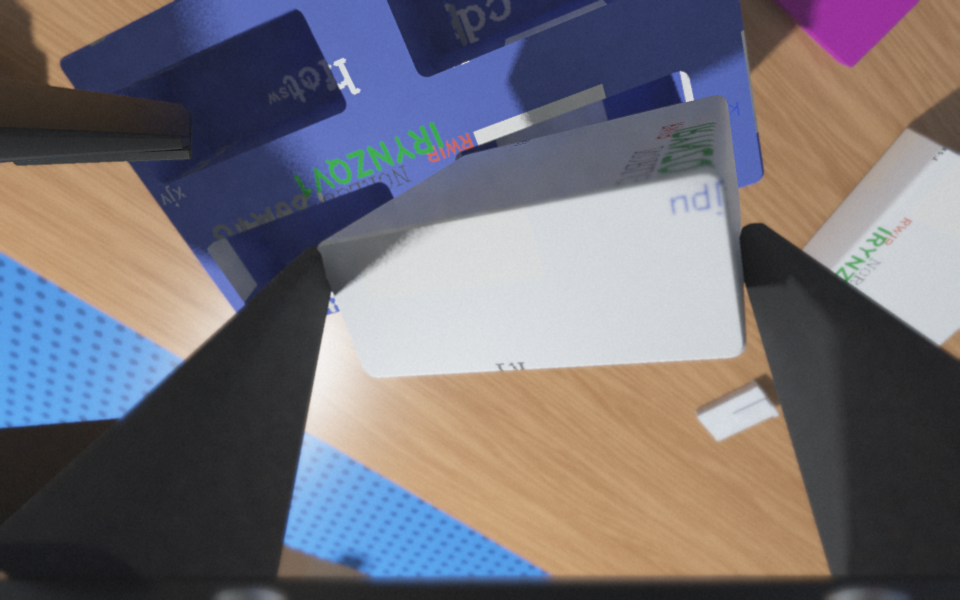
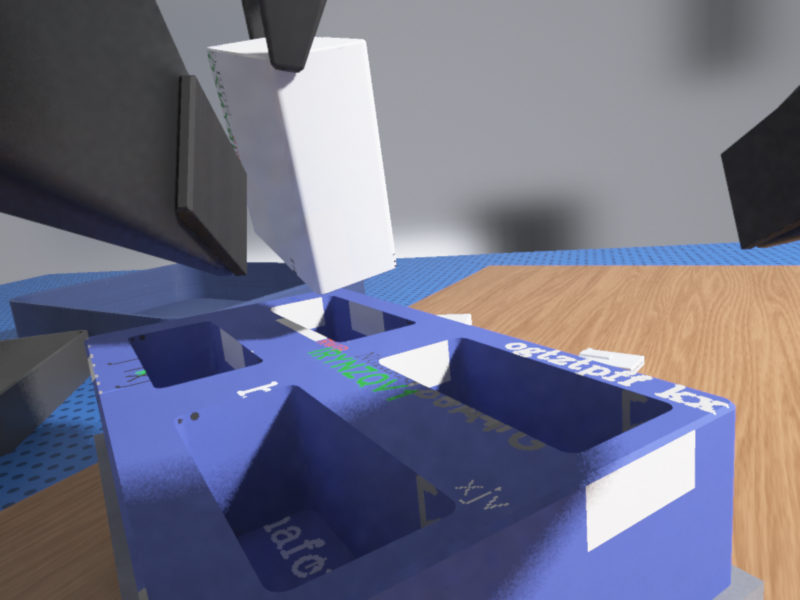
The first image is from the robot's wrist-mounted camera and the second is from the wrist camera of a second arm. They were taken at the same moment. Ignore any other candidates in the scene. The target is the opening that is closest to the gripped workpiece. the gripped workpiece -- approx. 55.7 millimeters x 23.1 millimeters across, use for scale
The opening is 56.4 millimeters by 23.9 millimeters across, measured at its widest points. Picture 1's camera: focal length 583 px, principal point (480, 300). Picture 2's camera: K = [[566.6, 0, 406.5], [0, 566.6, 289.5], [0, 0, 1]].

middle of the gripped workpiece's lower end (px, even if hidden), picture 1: (590, 182)
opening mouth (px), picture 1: (578, 160)
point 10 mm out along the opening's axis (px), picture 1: (581, 175)
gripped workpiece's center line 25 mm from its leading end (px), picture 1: (561, 221)
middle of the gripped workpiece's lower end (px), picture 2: (318, 248)
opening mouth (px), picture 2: (335, 315)
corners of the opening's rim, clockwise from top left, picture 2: (266, 308), (332, 295), (419, 323), (338, 343)
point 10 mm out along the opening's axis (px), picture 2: (331, 282)
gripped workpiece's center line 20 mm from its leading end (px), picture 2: (305, 182)
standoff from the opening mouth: 20.4 mm
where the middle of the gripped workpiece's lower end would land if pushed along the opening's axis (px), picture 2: (327, 315)
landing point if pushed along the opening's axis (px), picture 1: (582, 151)

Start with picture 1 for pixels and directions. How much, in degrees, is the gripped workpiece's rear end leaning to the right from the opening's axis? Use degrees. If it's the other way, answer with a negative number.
-15

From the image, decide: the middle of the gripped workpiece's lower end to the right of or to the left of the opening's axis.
right

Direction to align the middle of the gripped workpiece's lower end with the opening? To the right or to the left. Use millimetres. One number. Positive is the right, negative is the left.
-1.6

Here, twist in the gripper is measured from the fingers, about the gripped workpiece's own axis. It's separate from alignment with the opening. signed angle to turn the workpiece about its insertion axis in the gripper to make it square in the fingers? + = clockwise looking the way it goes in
+12°

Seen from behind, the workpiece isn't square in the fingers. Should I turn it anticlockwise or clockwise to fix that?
clockwise

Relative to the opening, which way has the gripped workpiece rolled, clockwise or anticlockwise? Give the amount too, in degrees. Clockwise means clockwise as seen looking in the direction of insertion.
clockwise, 3°

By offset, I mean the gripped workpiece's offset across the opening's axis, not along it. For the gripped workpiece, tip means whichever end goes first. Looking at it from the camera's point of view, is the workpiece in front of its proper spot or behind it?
front

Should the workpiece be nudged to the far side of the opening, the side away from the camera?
Yes

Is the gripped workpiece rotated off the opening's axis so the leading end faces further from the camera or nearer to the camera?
further
